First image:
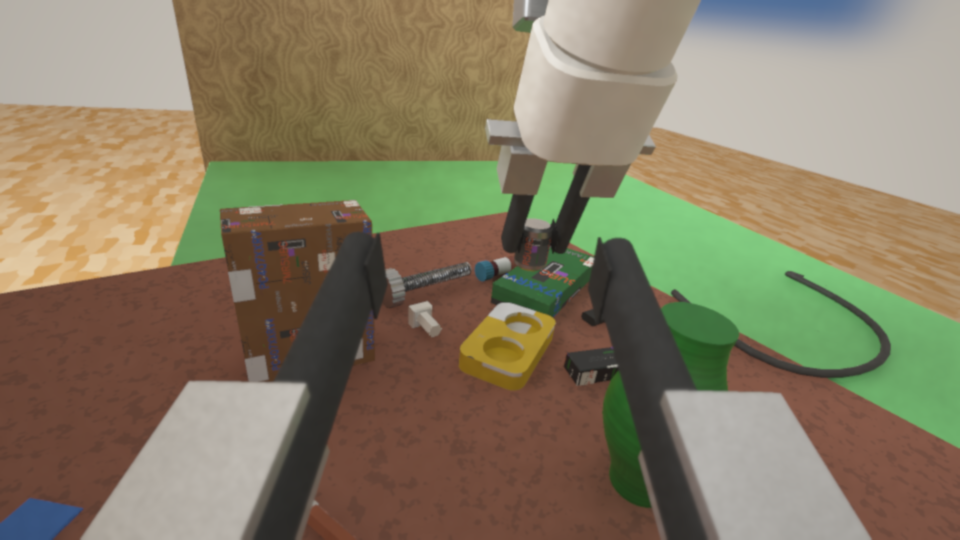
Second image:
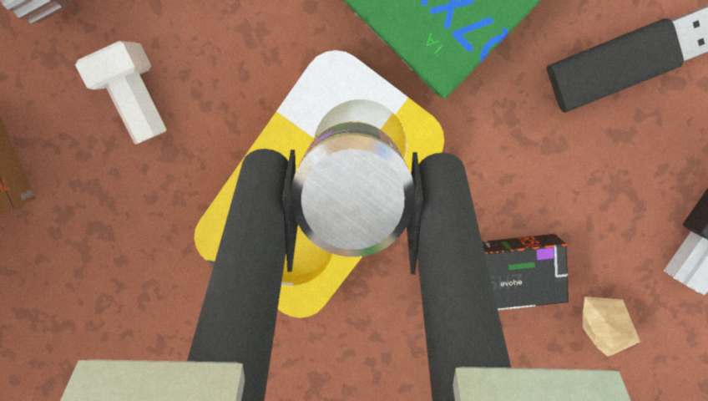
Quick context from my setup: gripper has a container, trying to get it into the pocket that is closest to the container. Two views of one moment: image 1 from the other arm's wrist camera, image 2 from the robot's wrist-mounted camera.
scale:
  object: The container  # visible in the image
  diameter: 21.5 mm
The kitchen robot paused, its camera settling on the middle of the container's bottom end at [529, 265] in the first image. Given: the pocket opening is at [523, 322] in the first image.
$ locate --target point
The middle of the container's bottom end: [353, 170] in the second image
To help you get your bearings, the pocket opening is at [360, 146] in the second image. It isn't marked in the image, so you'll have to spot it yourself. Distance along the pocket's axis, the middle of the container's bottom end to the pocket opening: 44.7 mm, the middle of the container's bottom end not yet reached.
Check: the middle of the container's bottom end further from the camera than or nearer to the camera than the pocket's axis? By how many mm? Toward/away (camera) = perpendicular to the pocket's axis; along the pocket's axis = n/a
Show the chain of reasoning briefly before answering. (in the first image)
Leading end at [529, 265], pocket at [523, 322]
Gap along the axis ≈ 44.7 mm
Pushed straight in, it lands at [520, 321]
Its miss has a component of 0.2 px further from the camera
Scale that way ≈ 0.78 px/mm
Offset = 0.2 / 0.78 = 0.3 mm
=> further, 0.3 mm
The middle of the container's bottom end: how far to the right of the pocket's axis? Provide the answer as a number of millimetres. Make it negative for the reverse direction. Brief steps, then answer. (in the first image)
Leading end at [529, 265], pocket at [523, 322]
Gap along the axis ≈ 44.7 mm
Pushed straight in, it lands at [520, 321]
Its miss has a component of 3.0 px to the left
Scale that way ≈ 1.43 px/mm
Offset = 3.0 / 1.43 = 2.1 mm
=> -2.1
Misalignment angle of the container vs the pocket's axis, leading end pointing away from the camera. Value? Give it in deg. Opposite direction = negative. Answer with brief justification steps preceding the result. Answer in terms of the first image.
If it were straight, the container would be seen about 64° from end-on
It's seen about 64° from end-on
Its tail end leans 64 - 64 = 0°
=> 0
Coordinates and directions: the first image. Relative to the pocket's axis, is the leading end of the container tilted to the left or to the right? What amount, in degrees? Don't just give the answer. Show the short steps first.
Leading end at [529, 265]
20 mm back along its center line: [534, 237]
If it were straight, that would be at [534, 237]
The difference has a component of 0.1 px to the right
At about 1.58 px/mm, that's 0.1 / 1.58 = 0.1 mm
Its tail end leans asin(0.1 / 20) = 0° that way
=> 0 deg
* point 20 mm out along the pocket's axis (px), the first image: [527, 298]
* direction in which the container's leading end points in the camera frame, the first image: [-0.10, 0.88, 0.46]
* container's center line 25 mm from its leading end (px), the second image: [352, 195]
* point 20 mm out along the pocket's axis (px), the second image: [360, 157]
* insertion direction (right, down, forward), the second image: [0.00, -0.23, 0.97]
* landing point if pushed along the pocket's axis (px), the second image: [353, 143]
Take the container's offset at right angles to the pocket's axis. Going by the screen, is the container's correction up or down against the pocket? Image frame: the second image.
The correction is down on the screen.
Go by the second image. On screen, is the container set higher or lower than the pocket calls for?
higher
